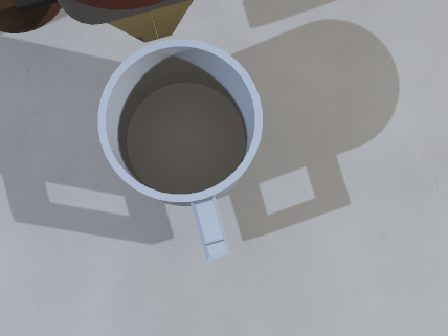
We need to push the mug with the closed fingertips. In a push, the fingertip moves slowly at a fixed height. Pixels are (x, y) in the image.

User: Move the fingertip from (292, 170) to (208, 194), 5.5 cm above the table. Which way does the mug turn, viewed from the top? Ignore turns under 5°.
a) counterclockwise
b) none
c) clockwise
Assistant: c
